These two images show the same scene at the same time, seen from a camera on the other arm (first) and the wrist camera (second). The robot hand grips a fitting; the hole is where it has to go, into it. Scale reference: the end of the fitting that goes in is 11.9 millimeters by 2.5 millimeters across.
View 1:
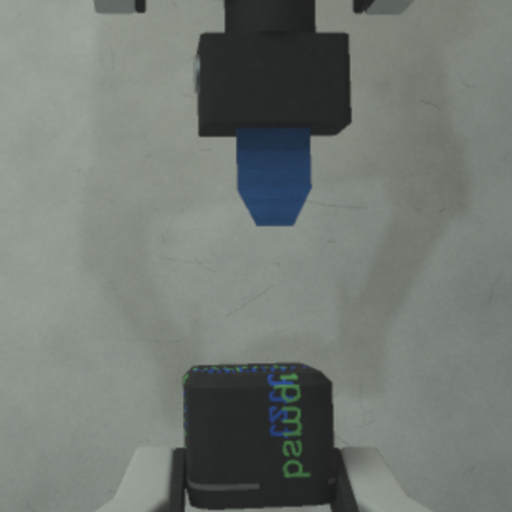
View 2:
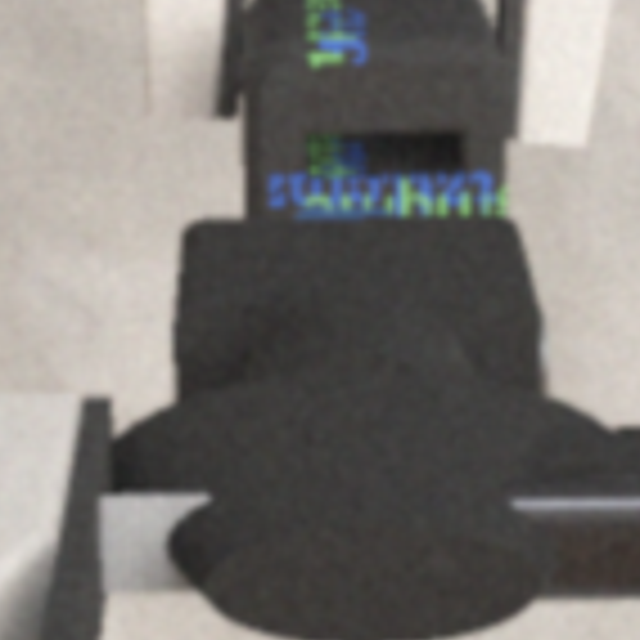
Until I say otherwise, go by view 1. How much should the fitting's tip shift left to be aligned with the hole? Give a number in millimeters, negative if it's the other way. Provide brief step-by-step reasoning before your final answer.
Leading end at (275, 226), hole at (250, 370)
Gap along the axis ≈ 23.6 mm
Pushed straight in, it lands at (279, 371)
Its miss has a component of 28.6 px right
Scale that way ≈ 6.1 px/mm
Offset = 28.6 / 6.1 = 4.7 mm
Final answer: 4.7

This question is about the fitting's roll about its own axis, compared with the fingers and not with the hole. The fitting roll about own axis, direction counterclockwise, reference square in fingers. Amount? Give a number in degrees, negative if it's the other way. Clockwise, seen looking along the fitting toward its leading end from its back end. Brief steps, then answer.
Across its leading end, its midline runs from (257, 226) to (293, 225)
Square in the fingers, that would run from (257, 226) to (293, 225)
So it's rolled about 0°
Final answer: 0

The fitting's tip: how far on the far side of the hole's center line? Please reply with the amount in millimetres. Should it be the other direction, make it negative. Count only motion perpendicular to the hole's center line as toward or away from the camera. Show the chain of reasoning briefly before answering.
View 1: leading end at (275, 226), hole at (250, 370)
View 2: leading end at (344, 215), hole at (384, 157)
Let g be the gap along the axis, d the offset away from view 1's camera, and s the offset to the right in view 1
s ≈ 4.7 mm
In view 1 it looks 23.2 mm out along the axis: 1.0 g + 0.09 d = 23.2
In view 2 it looks 4.1 mm out along the axis: 0.36 g + 0.9 d - 0.23 s = 4.1
Solving: g = 23.5 mm, d = -3.7 mm
Final answer: -3.7

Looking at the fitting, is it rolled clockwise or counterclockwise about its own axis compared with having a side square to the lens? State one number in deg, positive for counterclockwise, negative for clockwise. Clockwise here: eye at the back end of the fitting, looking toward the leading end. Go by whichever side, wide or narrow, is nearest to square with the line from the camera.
9
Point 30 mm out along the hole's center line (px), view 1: (246, 190)
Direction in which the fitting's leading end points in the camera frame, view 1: [0.02, 1.00, -0.05]
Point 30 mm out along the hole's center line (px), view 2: (402, 303)
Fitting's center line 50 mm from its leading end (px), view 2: (370, 559)
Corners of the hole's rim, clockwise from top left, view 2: (305, 136), (462, 134), (461, 179), (306, 181)
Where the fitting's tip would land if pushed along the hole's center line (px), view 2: (336, 110)
